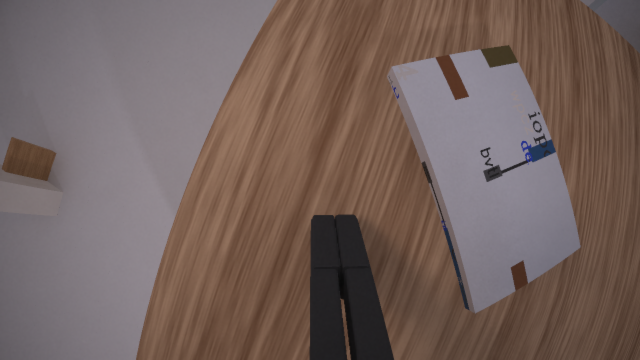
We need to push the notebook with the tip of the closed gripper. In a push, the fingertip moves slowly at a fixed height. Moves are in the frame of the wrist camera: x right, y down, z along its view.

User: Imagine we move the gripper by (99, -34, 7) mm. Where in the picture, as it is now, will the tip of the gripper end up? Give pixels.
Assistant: (506, 161)

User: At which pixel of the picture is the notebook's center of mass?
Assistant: (499, 165)

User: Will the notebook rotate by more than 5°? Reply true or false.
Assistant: false
